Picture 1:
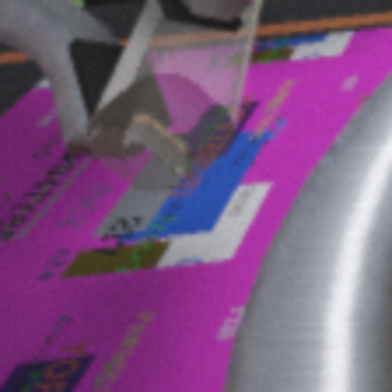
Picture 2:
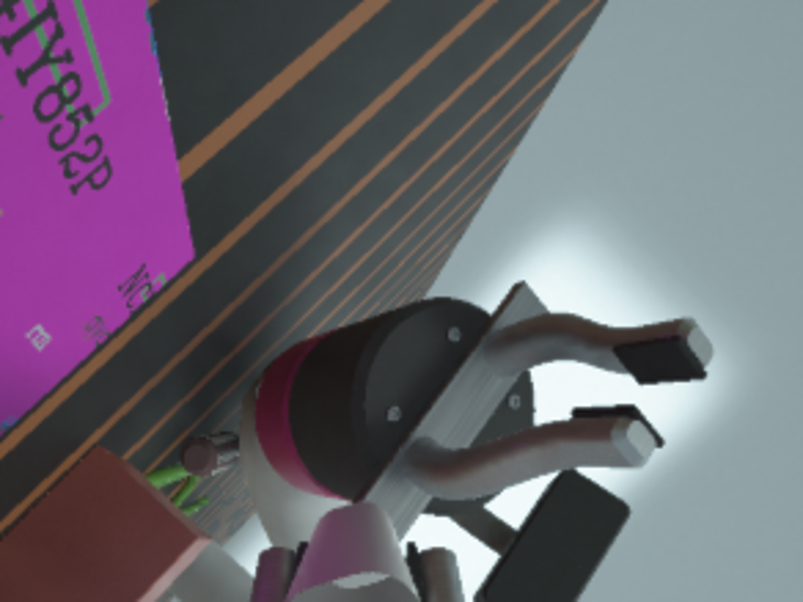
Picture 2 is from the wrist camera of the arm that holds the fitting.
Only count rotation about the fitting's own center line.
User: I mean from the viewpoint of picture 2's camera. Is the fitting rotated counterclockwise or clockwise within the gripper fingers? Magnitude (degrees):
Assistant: counterclockwise, 16 degrees
